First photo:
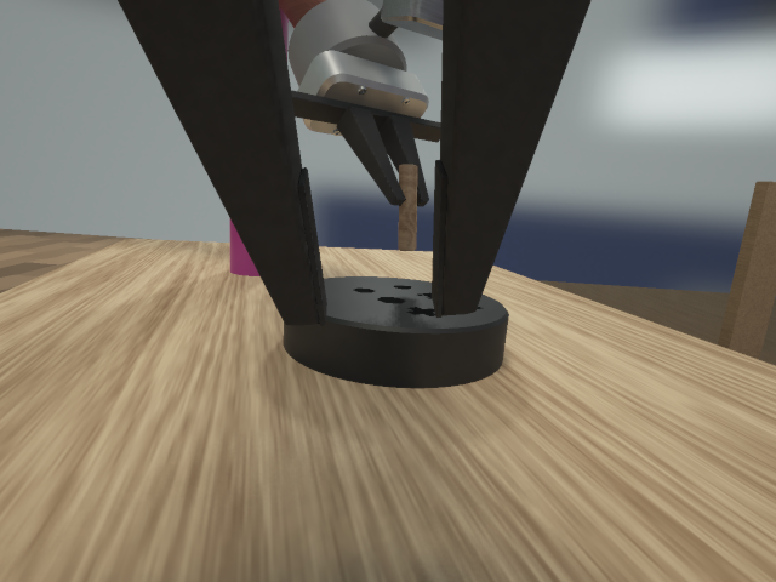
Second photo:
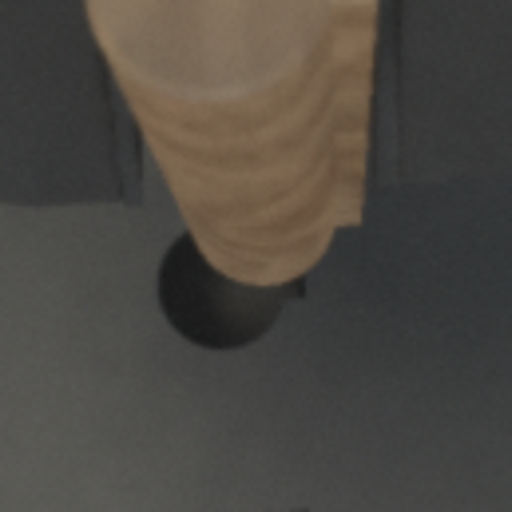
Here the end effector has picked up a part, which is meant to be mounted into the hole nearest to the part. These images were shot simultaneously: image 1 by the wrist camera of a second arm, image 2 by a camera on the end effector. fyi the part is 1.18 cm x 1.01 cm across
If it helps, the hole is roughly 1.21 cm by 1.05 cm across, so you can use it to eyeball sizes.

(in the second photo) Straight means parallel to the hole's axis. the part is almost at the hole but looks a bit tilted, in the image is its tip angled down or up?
its tip is angled down.

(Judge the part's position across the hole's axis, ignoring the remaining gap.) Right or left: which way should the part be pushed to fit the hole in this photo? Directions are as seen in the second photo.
It should be pushed to the left.

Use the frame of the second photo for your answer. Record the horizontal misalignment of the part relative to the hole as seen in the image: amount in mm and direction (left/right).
3.4 mm right

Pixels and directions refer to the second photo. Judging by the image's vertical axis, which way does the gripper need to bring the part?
Down

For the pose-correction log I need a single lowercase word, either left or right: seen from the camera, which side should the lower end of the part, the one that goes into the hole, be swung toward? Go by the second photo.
left

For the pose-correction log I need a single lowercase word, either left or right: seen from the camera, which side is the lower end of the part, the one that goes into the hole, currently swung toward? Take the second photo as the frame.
right
